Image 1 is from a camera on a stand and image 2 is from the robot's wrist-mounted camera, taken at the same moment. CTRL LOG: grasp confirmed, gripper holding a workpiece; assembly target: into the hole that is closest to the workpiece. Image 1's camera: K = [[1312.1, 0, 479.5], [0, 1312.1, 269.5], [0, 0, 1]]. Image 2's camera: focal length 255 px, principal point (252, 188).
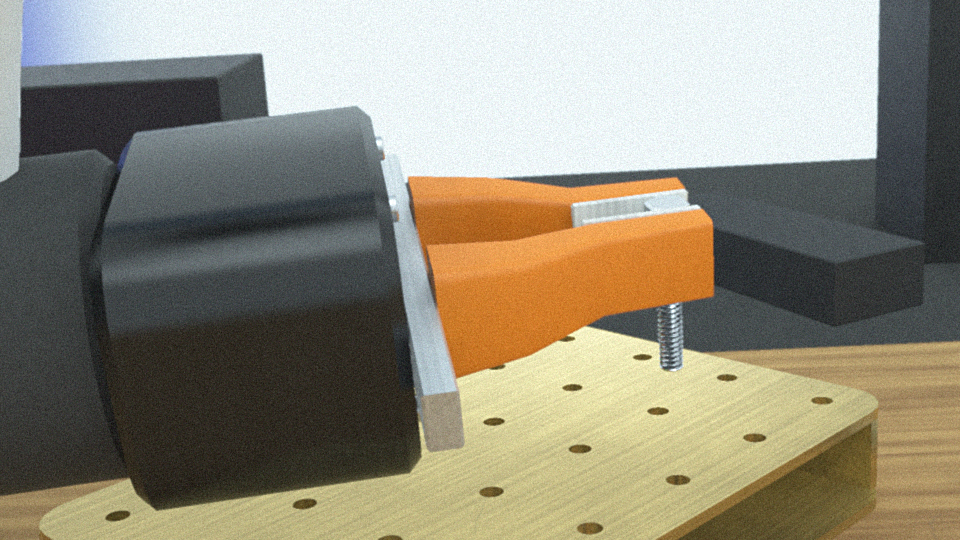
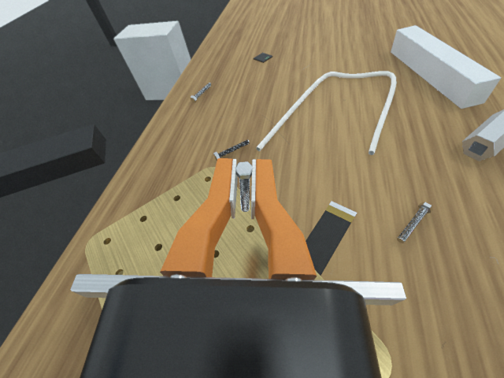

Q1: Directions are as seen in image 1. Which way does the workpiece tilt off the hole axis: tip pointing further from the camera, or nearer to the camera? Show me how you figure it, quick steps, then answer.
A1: Tip at (671, 366)
30 mm back along its center line: (667, 232)
If it were straight, that would be at (668, 225)
The difference has a component of 5.6 px nearer to the camera
At about 1.2 px/mm, that's 5.6 / 1.2 = 4.7 mm
Its upper end leans asin(4.7 / 30) = 9° that way, so its tip points further from the camera
Answer: further
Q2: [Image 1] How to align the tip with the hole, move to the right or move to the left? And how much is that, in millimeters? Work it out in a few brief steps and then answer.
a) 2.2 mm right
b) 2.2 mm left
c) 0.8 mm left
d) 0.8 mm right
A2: Tip at (671, 366), hole at (677, 479)
Gap along the axis ≈ 25.8 mm
Pushed straight in, it lands at (674, 481)
Its miss has a component of 3.8 px to the left
Scale that way ≈ 4.78 px/mm
Offset = 3.8 / 4.78 = 0.8 mm
Answer: d
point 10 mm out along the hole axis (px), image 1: (676, 436)
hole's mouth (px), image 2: (250, 228)
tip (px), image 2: (245, 208)
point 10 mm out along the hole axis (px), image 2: (248, 221)
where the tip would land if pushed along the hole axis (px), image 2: (251, 230)
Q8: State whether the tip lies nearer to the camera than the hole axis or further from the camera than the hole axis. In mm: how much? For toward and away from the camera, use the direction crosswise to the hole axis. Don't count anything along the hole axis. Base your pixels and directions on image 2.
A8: 1.2 mm nearer
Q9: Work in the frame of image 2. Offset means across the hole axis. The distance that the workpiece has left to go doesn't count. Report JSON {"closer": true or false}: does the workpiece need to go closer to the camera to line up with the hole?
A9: {"closer": false}
